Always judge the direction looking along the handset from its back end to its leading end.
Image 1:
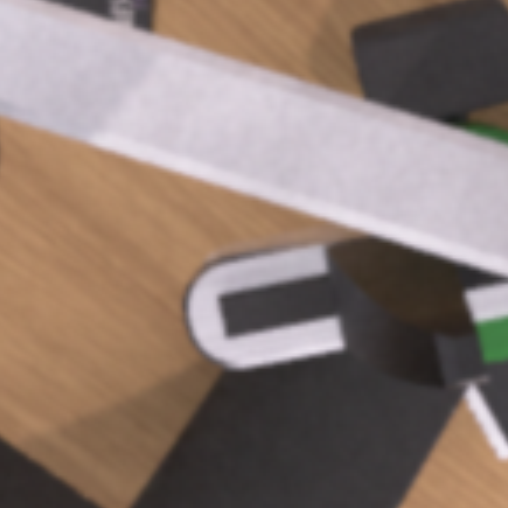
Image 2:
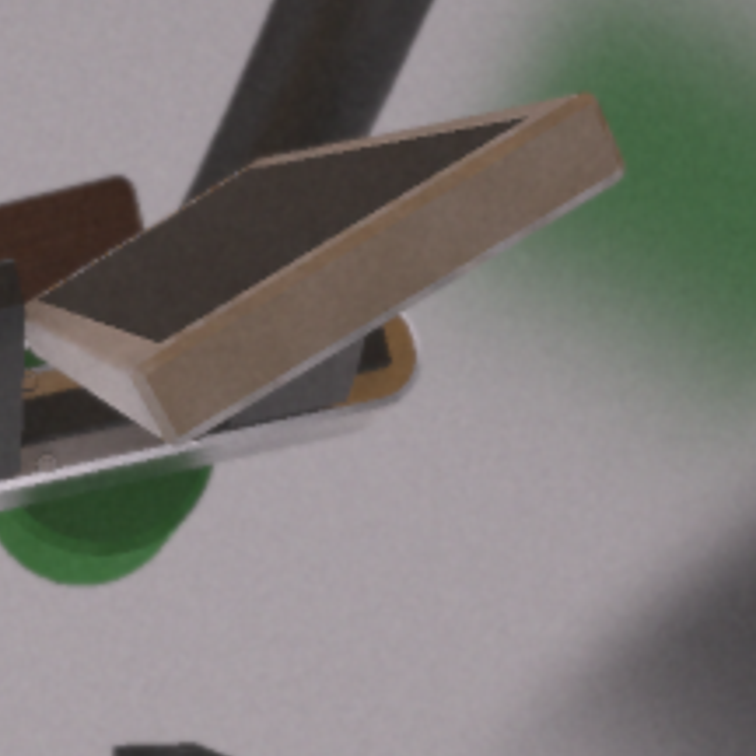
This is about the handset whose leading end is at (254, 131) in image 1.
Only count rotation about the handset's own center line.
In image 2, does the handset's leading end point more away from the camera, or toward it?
toward
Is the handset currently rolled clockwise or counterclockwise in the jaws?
clockwise
